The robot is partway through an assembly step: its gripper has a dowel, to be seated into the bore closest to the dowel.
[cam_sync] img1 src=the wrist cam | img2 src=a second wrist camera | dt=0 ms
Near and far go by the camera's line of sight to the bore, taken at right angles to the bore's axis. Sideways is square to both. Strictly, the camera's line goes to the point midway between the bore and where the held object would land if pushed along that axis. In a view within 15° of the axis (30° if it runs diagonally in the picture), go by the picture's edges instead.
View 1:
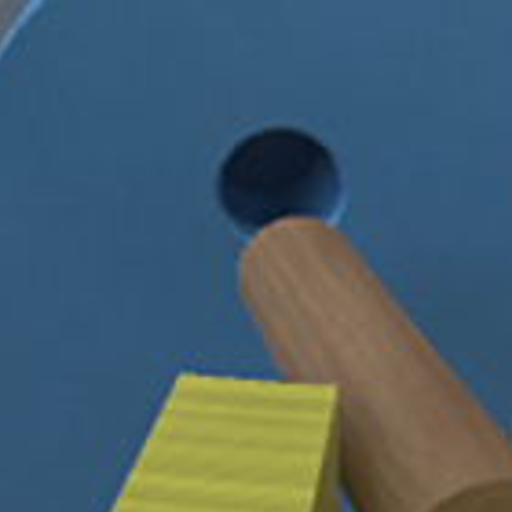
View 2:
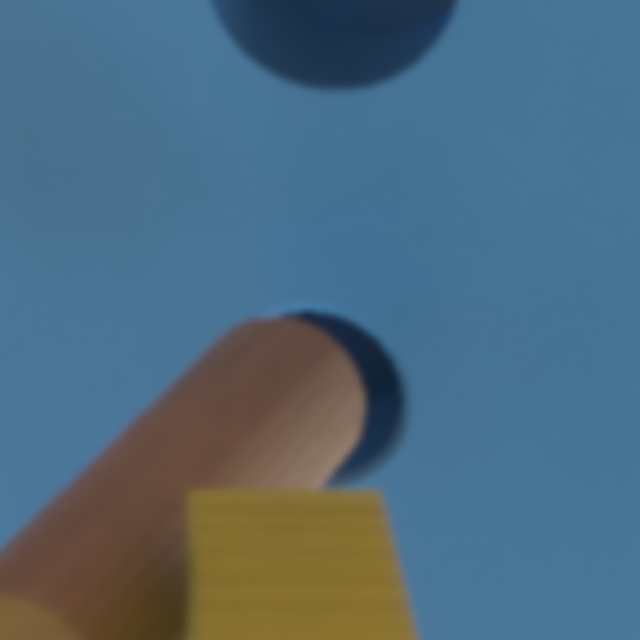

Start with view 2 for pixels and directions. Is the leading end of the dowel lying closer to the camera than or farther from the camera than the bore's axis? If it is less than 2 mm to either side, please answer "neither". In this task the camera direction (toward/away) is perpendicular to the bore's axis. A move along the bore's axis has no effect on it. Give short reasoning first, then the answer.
View 2: tip at [281, 396], bore at [313, 397]
View 1: tip at [296, 272], bore at [281, 190]
Let g be the gap along the axis, d the offset away from view 2's camera, and s the offset to the right in view 2
s ≈ -2.0 mm
In view 2 it looks 1.0 mm out along the axis: 0.4 g + 0.92 d + 0.01 s = 1.0
In view 1 it looks 8.5 mm out along the axis: 0.35 g - 0.71 d - 0.62 s = 8.5
Solving: g = 12.2 mm, d = -4.2 mm
Final answer: Closer
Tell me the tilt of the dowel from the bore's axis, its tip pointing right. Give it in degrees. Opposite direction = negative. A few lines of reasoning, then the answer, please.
Tip at [281, 396]
30 mm back along its center line: [132, 559]
If it were straight, that would be at [187, 568]
The difference has a component of 53.2 px left
At about 16.27 px/mm, that's 53.2 / 16.27 = 3.3 mm
Its tail end leans asin(3.3 / 30) = 6° that way, so its tip points right
Final answer: +6
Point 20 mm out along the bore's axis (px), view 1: [304, 259]
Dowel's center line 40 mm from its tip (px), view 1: [433, 480]
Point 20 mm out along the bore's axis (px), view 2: [260, 498]
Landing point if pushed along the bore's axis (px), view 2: [313, 339]
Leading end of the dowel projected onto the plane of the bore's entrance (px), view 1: [282, 228]
